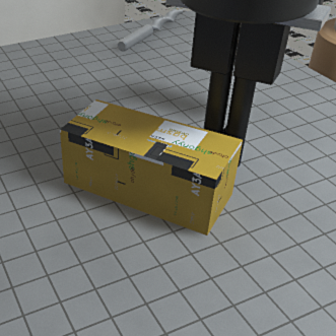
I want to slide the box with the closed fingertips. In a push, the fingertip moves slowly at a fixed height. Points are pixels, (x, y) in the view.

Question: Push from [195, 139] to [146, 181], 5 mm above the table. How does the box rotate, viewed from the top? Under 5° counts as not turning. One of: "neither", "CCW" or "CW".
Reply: neither
